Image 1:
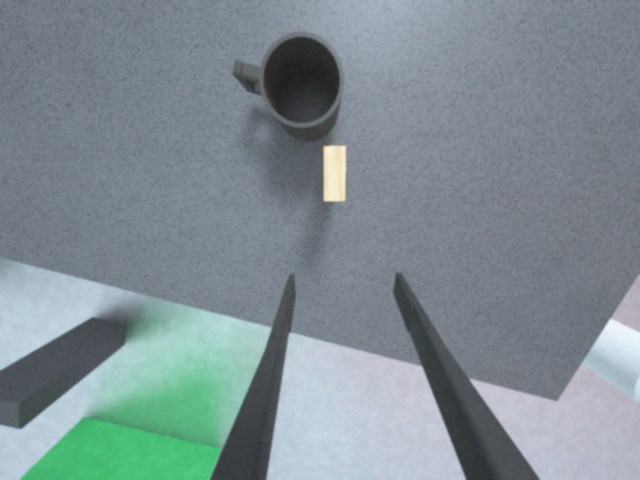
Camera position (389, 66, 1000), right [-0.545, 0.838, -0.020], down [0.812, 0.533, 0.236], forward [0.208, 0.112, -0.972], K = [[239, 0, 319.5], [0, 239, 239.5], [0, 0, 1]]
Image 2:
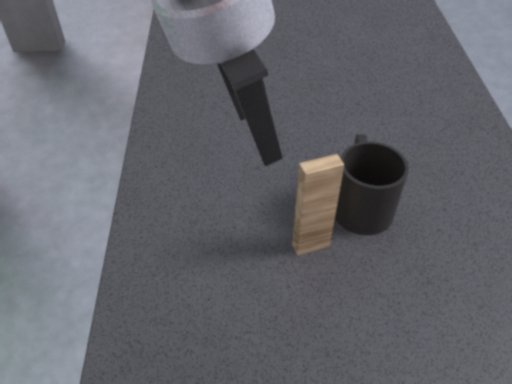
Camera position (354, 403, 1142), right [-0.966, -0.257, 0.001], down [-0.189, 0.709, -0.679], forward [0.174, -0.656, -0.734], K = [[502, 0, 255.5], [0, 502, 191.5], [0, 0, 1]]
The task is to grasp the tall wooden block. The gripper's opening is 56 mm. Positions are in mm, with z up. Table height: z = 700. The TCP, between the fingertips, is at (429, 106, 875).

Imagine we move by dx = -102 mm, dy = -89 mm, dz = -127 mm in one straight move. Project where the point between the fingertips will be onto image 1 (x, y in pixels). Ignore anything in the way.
(317, 97)

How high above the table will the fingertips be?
48 mm

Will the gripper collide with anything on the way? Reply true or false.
true
